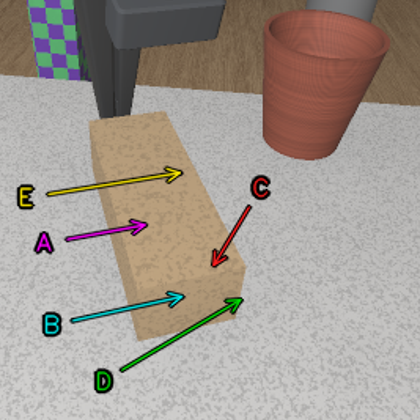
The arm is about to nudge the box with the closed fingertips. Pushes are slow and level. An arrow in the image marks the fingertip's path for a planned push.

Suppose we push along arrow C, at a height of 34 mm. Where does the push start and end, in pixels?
From [249, 206] to [213, 265]

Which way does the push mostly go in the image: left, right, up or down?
down

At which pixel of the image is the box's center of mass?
[153, 208]

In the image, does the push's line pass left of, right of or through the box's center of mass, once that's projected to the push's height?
Right of it

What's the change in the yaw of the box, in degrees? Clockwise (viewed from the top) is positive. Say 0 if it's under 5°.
13
